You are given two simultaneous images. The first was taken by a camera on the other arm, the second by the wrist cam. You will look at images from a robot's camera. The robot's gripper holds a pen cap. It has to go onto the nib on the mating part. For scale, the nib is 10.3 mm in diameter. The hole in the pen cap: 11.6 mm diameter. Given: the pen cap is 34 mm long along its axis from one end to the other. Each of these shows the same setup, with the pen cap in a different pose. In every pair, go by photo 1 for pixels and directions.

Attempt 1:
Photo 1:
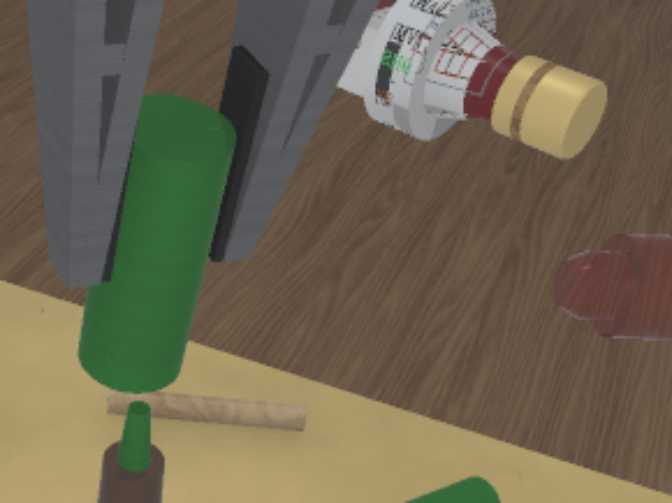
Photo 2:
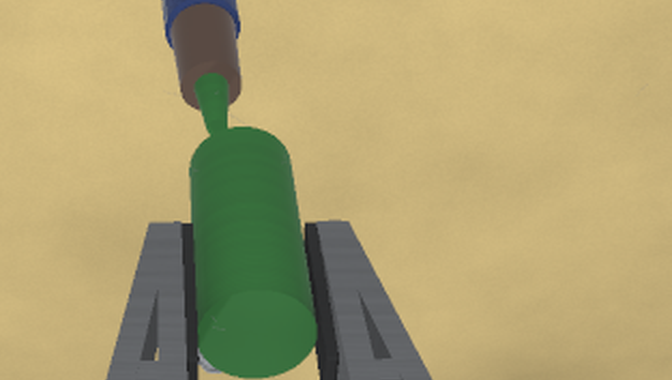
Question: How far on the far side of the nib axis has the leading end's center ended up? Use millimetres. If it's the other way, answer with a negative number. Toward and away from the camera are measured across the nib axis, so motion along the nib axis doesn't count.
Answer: -1
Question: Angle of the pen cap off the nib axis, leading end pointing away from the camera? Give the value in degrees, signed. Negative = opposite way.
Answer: 2
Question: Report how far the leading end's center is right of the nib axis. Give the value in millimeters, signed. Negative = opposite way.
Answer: -2
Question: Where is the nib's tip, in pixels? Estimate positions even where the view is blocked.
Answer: (139, 407)

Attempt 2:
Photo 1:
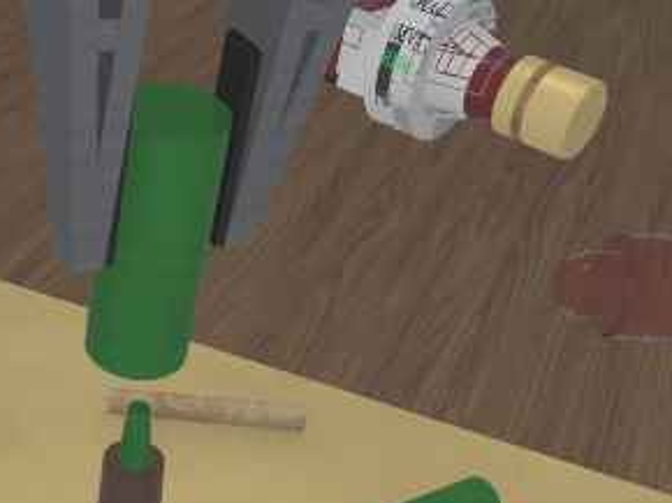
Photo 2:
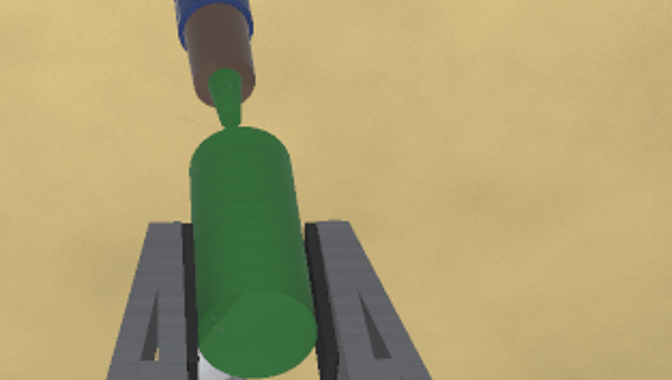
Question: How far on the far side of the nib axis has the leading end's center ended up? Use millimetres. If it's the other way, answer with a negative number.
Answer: 1
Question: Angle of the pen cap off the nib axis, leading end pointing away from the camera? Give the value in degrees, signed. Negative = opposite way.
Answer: 0
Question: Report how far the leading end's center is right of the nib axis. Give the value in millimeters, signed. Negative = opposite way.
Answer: -1
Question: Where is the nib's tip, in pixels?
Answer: (139, 407)

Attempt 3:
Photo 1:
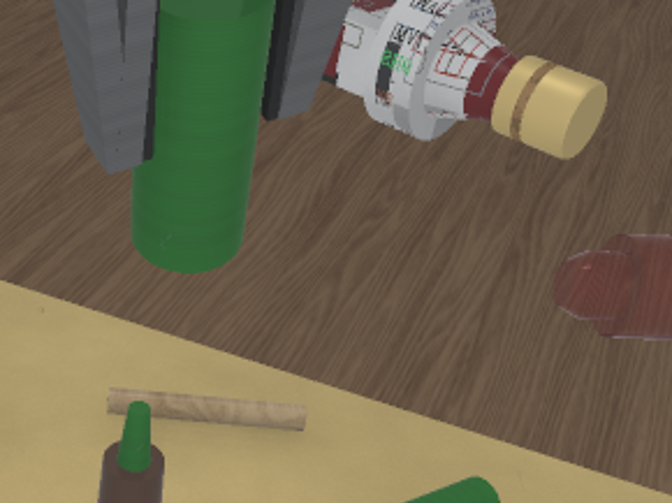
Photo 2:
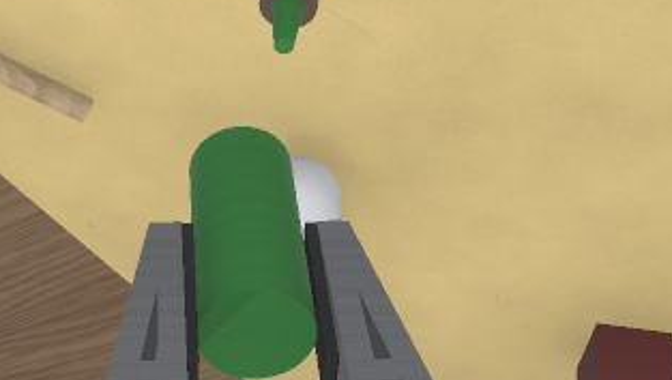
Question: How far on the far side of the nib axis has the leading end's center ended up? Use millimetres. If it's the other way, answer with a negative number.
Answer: 2
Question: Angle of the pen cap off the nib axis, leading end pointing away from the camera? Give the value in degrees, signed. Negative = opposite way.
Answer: 13
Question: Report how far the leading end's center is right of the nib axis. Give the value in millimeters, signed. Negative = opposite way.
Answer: 4
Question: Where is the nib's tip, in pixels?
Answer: (139, 407)
